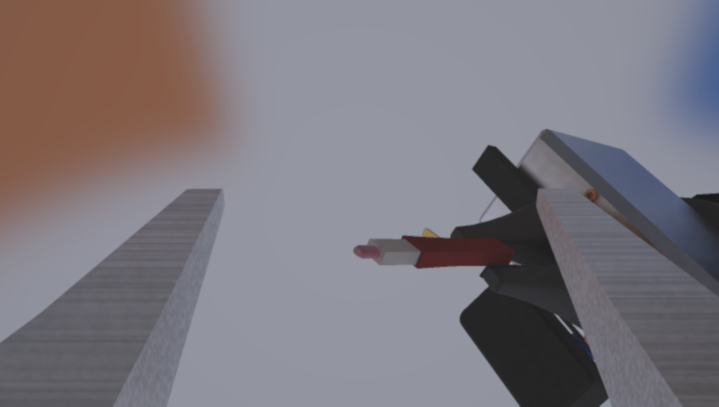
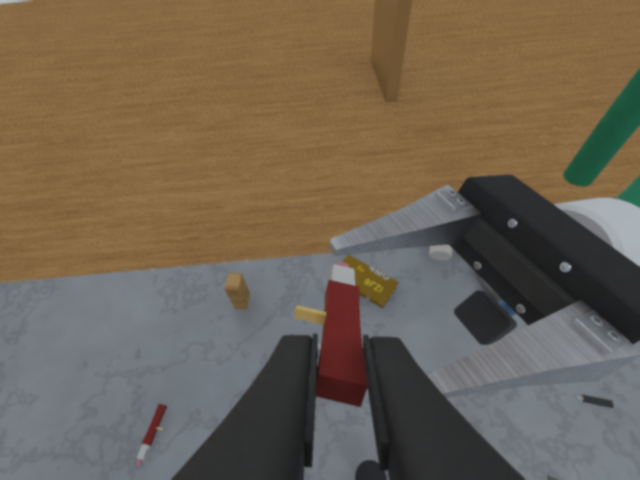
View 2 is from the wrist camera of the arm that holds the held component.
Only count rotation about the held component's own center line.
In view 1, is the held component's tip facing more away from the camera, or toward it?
toward
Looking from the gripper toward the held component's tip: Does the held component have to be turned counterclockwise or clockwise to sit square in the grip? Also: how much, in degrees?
12° counterclockwise
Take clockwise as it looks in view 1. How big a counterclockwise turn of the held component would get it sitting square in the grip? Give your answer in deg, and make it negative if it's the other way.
-12
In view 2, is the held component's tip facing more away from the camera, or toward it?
away
